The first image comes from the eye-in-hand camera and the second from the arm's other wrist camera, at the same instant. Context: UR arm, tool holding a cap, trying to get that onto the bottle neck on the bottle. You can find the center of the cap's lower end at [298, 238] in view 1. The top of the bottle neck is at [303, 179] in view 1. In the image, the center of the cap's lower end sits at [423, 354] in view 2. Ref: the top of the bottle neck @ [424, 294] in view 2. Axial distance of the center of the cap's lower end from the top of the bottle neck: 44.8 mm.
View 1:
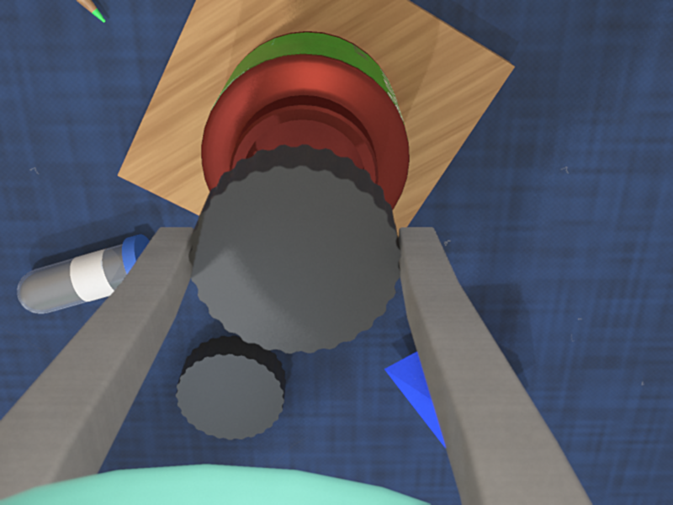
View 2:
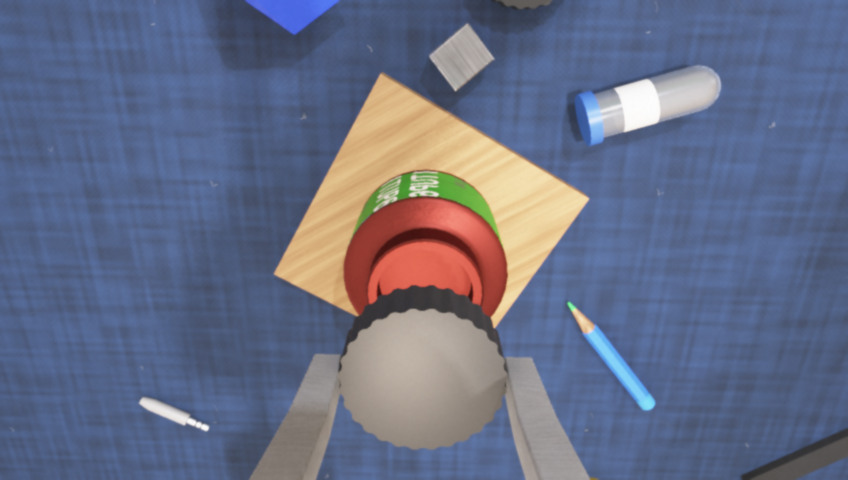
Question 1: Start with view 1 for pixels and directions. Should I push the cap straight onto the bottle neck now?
Yes. It's lined up and straight, so guide it straight on.
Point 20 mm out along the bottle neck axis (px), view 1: [301, 203]
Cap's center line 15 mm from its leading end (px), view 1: [295, 263]
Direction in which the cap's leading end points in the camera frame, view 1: [0.00, -0.45, 0.89]
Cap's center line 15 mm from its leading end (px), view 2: [422, 380]
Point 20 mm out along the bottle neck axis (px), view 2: [424, 318]
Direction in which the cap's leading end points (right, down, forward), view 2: [0.01, -0.37, 0.93]
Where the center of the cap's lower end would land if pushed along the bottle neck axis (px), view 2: [424, 294]
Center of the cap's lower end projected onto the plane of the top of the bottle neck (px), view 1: [303, 179]
